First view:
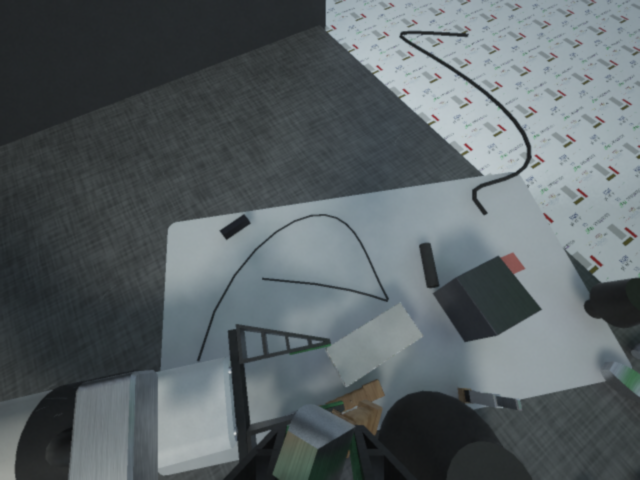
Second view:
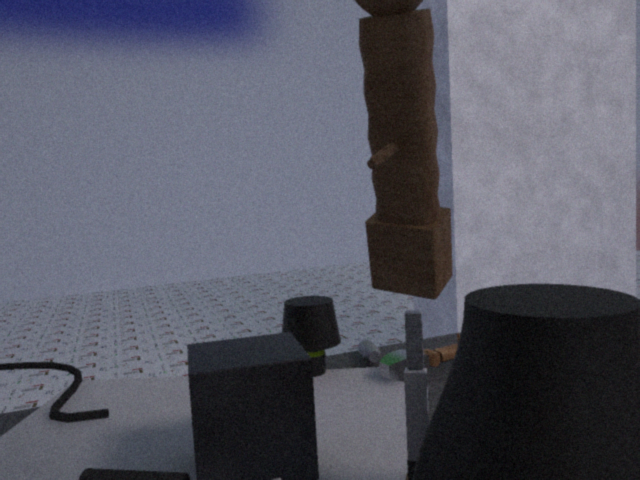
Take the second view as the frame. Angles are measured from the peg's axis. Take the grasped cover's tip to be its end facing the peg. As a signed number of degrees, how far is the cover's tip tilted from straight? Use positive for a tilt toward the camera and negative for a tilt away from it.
-20°
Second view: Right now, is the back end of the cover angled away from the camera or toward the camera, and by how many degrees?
Toward the camera, 20 degrees
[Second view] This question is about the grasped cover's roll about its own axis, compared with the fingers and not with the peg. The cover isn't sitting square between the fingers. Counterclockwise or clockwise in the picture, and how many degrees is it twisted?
Clockwise, 22°
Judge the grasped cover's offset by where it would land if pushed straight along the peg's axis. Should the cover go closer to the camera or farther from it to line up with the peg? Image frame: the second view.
Farther
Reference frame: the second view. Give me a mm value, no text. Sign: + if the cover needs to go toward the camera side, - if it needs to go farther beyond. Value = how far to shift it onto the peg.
-94.5
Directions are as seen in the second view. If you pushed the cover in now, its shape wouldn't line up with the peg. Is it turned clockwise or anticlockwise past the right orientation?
It's turned clockwise past it.
